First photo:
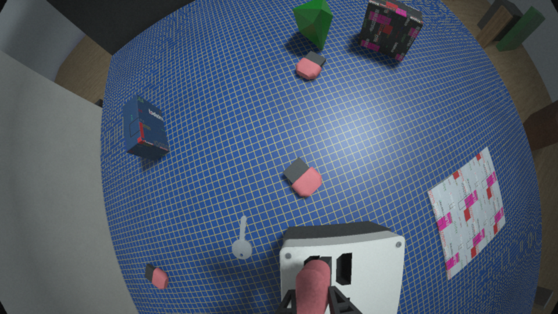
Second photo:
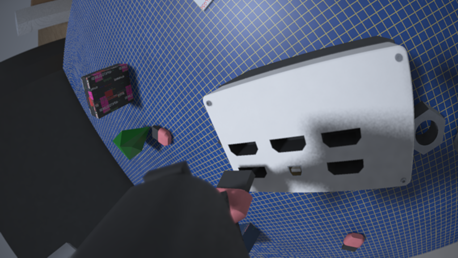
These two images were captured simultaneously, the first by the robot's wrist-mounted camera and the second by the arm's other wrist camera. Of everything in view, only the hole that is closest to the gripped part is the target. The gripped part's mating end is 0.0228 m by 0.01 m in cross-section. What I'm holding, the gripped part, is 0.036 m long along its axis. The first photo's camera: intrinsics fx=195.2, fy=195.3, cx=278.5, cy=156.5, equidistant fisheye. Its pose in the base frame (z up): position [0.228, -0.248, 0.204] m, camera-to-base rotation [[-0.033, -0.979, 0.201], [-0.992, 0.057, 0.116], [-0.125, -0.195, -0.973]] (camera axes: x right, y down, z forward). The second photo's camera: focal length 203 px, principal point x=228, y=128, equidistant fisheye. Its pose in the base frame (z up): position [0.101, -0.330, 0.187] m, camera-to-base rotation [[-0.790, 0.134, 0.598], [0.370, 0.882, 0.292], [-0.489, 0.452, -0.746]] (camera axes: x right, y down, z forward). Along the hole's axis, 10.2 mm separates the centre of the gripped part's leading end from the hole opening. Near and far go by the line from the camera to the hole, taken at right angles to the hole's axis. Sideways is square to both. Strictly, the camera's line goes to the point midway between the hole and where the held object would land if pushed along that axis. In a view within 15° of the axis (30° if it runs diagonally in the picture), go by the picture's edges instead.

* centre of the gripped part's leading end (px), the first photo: x=323, y=274
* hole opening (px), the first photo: x=311, y=272
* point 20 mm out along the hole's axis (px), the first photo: x=313, y=285
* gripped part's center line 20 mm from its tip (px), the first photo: x=315, y=289
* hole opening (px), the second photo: x=252, y=172
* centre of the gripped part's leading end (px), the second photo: x=240, y=174
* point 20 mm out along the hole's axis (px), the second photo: x=240, y=190
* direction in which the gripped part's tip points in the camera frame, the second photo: [0.37, -0.68, 0.63]
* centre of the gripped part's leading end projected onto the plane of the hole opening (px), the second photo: x=247, y=165
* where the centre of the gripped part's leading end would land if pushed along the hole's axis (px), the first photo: x=321, y=268
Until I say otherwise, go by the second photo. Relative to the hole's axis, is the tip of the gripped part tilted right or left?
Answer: left
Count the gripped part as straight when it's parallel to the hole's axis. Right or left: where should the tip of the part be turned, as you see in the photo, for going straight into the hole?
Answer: right
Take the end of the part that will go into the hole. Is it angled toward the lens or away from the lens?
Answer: Toward the lens
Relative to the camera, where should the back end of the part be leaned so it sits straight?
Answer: Toward the camera
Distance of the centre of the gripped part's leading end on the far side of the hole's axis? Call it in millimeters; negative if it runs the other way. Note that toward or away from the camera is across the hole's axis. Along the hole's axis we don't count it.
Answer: -2
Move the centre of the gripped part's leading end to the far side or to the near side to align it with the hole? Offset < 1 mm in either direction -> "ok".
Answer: far side
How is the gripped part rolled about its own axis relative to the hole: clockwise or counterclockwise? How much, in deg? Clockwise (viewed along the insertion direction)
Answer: 0 deg
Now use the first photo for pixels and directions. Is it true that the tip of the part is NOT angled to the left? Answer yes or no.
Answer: yes
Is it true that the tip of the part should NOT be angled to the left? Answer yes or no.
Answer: no
